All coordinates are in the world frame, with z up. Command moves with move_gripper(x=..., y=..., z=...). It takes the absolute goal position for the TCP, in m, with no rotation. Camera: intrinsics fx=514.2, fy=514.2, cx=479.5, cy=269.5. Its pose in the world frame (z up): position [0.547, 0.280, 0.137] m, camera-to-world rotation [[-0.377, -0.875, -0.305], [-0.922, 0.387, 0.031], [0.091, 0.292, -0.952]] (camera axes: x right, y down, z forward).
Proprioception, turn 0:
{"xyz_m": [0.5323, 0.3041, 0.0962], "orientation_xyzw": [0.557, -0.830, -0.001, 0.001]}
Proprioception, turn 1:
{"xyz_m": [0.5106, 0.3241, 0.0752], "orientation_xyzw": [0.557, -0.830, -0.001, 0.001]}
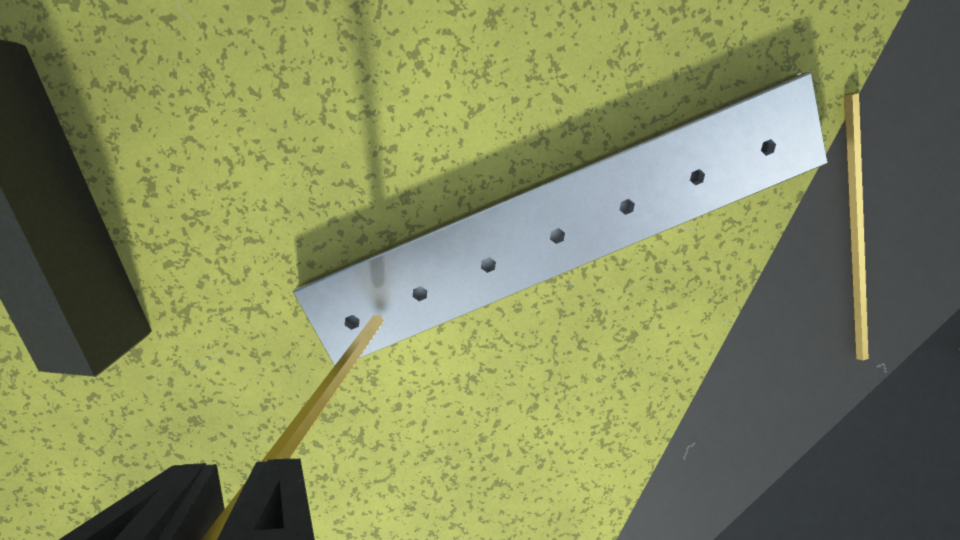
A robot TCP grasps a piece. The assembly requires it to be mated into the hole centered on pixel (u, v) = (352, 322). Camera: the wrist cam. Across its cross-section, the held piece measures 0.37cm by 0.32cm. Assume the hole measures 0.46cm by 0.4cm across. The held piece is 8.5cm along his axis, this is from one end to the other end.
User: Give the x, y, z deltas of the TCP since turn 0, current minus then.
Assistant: [-0.0217, 0.0200, -0.0210]

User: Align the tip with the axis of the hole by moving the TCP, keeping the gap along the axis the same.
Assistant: move_gripper(x=0.5113, y=0.3320, z=0.0752)
